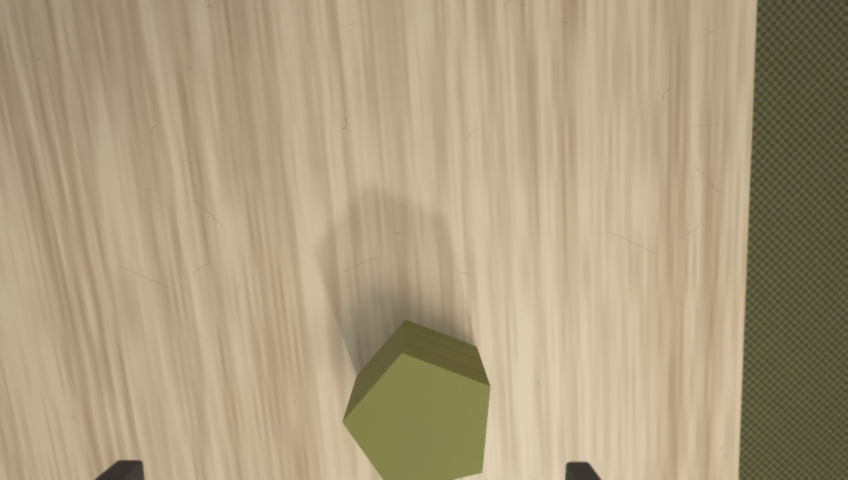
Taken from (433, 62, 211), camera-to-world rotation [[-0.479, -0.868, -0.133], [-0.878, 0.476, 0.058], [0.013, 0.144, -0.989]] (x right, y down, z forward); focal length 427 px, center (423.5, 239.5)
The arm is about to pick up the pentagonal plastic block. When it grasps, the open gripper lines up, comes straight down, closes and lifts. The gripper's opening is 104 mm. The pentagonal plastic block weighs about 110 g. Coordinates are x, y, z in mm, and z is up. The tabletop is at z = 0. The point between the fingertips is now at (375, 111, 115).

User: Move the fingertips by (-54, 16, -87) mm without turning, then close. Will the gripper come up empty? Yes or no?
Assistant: No

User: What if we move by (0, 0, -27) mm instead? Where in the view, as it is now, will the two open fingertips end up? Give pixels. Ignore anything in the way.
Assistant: (199, 417) and (535, 418)

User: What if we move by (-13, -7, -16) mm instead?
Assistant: (226, 463) and (586, 465)
